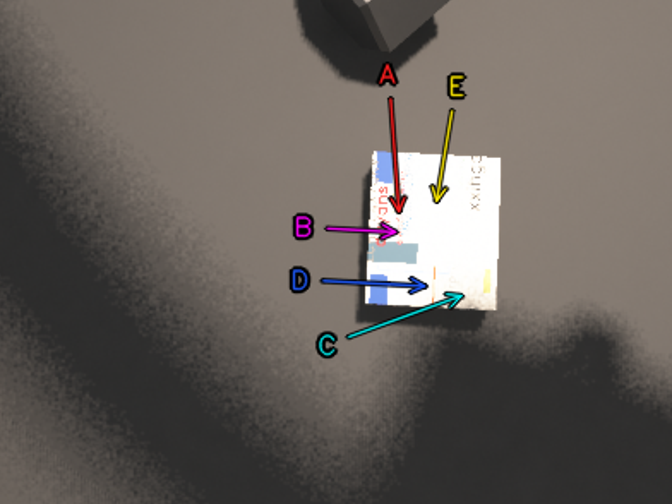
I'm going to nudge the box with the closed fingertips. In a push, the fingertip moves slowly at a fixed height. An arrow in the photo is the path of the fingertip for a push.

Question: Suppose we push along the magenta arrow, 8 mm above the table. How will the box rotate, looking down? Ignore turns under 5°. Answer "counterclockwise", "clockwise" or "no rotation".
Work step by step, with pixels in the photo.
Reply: The push goes from [327, 228] to [395, 232].
In the photo, it goes mostly right.
The center of mass is at [431, 232].
The push's line passes through the center of mass.
Pushing right, through the center of mass, slides it with almost no turn.
Answer: no rotation
